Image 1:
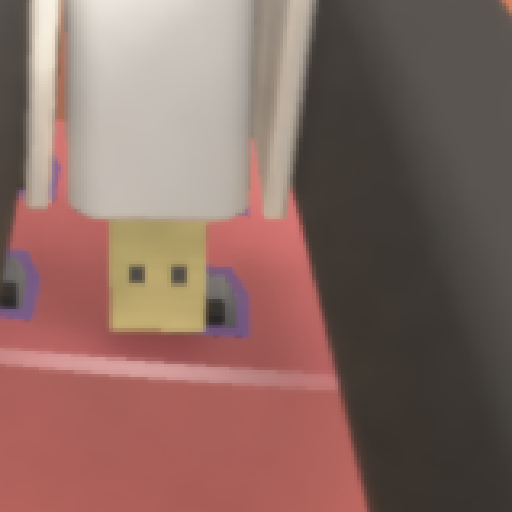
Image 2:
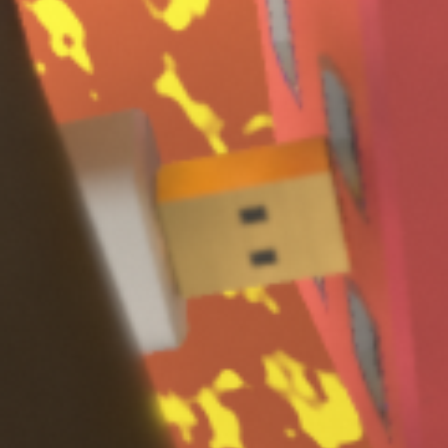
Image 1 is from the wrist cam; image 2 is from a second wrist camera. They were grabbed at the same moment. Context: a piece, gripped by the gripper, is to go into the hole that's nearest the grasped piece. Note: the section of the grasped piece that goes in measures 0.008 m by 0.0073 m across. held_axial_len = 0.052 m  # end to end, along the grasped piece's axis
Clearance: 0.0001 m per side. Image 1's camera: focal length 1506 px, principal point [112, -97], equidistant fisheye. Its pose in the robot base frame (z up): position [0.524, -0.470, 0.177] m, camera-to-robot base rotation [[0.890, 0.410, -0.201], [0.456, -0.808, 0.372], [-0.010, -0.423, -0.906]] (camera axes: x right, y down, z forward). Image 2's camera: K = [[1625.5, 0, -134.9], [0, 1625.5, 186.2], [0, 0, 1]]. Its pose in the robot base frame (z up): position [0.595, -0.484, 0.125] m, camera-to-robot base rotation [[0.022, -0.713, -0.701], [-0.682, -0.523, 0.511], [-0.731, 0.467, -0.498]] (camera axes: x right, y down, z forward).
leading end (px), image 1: [159, 312]
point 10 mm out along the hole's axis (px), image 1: [200, 209]
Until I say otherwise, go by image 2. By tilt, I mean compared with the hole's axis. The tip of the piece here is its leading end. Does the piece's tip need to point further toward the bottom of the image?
No
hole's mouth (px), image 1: [190, 298]
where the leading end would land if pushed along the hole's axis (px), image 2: [360, 189]
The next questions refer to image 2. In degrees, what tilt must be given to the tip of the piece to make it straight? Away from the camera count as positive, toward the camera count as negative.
+10°
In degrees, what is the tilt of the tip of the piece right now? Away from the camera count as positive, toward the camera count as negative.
-10°
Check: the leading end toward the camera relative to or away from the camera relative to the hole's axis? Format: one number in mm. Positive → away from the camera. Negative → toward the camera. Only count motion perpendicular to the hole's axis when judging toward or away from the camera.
-2.1
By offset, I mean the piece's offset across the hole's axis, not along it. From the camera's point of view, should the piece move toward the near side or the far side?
Toward the far side.
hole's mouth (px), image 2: [341, 128]
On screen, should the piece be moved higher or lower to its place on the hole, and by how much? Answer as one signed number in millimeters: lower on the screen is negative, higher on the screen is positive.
+4.4 mm
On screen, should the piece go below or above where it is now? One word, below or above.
above
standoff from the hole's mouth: 1.5 mm
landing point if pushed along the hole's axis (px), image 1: [158, 324]
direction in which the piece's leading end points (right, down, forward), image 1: [0.00, 0.97, 0.25]
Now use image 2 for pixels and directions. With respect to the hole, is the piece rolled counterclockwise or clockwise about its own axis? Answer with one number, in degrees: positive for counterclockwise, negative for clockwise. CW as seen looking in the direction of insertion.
0
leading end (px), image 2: [339, 193]
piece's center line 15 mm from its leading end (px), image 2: [124, 232]
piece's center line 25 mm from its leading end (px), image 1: [161, 44]
